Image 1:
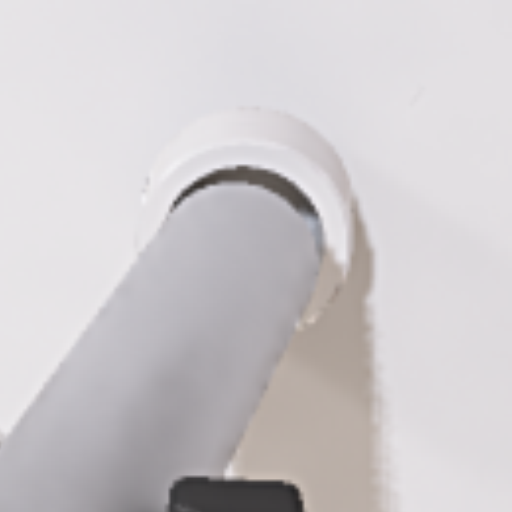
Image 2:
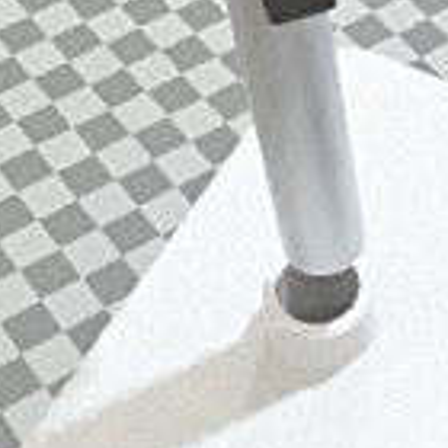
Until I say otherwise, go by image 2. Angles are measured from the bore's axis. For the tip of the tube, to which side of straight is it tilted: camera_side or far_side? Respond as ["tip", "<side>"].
["tip", "camera_side"]
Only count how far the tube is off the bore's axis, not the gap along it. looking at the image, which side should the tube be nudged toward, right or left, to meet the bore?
left
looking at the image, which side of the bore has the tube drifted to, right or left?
right
